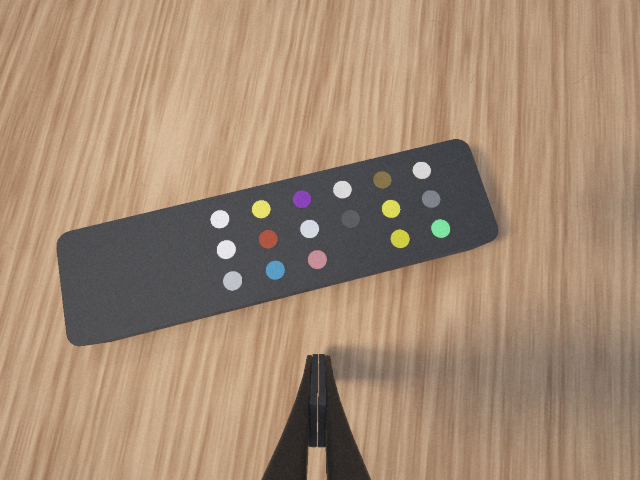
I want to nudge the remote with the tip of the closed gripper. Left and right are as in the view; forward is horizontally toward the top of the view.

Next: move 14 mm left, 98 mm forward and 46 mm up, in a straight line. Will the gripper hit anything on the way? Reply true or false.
false

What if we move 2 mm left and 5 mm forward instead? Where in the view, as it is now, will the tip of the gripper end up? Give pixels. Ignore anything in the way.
[312, 356]

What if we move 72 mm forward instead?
[318, 188]

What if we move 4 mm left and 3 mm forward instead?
[308, 360]

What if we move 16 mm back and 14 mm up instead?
[318, 427]
